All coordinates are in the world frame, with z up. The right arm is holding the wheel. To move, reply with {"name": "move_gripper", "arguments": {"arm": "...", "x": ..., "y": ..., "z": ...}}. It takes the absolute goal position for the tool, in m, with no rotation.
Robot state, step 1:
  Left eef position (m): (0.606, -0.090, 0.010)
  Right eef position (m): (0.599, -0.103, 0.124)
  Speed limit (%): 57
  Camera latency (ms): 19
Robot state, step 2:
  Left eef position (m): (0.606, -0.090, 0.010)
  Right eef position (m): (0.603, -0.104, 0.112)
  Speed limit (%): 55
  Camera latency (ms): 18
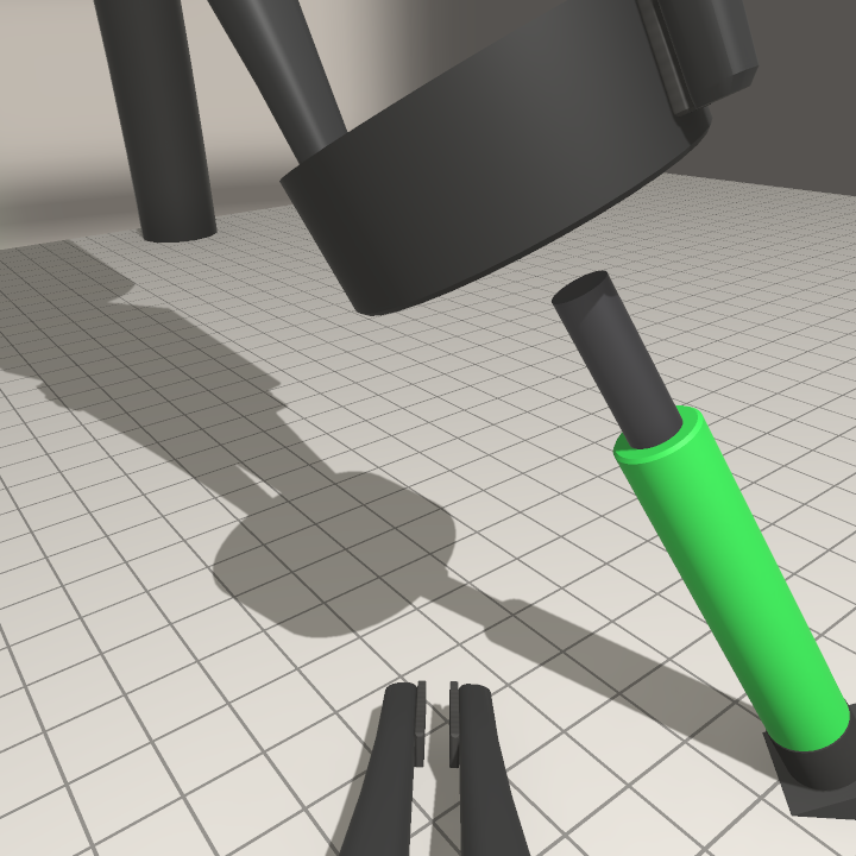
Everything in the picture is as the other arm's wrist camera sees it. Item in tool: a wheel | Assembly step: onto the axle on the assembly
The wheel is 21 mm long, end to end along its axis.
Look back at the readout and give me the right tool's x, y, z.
(0.603, -0.104, 0.112)
